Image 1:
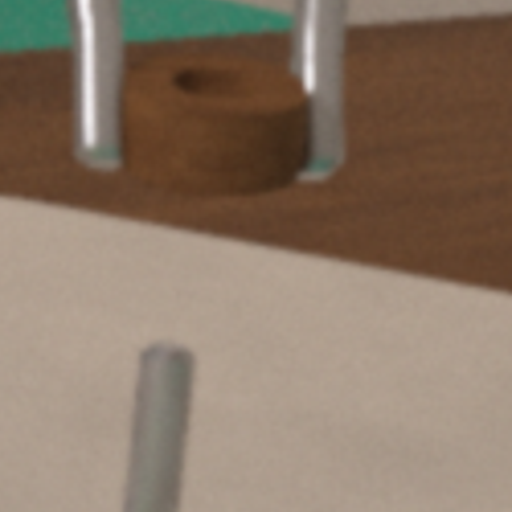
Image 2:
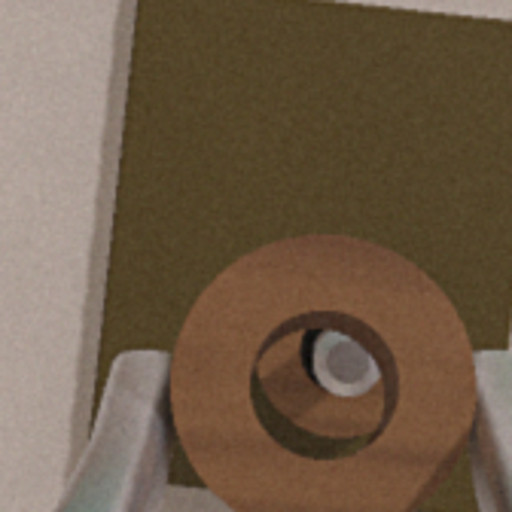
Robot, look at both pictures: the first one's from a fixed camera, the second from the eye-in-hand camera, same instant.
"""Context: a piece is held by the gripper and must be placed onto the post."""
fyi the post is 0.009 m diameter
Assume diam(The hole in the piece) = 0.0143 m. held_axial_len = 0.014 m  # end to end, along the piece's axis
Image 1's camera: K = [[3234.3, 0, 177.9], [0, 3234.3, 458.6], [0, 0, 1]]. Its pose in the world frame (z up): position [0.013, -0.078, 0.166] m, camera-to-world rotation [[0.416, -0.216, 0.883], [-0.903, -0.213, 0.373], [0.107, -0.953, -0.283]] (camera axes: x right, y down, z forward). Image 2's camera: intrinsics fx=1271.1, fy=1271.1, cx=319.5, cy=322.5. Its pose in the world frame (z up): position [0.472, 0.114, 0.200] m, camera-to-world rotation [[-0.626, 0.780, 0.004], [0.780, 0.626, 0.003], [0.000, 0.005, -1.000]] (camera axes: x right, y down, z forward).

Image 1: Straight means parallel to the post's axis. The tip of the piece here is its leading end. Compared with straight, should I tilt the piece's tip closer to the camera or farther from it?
Closer to the camera.

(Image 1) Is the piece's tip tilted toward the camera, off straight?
No.

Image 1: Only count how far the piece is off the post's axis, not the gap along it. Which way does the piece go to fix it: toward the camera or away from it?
Toward the camera, 3.6 mm.

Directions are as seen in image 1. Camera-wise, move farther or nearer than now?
Nearer

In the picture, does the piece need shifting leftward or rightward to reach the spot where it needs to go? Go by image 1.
It needs shifting leftward.

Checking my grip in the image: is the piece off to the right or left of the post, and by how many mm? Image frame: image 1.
Right, 3.1 mm
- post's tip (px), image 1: (169, 345)
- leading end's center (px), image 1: (209, 164)
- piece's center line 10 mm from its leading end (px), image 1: (214, 105)
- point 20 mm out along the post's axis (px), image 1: (182, 224)
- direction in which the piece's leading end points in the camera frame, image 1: [-0.09, 0.90, 0.43]
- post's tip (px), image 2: (348, 361)
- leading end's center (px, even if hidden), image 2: (316, 396)
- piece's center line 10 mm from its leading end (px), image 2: (322, 387)
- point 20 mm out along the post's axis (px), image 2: (352, 368)
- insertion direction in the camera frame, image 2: [0.00, -0.01, 1.00]
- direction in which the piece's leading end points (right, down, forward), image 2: [-0.06, 0.14, 0.99]
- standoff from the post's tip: 29.3 mm
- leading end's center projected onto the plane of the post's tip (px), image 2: (317, 382)
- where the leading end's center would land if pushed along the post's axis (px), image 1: (189, 342)

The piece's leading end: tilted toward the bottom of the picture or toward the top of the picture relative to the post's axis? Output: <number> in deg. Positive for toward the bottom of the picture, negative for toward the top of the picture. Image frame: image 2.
+8

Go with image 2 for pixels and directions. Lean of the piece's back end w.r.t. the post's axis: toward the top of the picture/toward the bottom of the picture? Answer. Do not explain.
up

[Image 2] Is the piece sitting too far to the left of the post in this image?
Yes
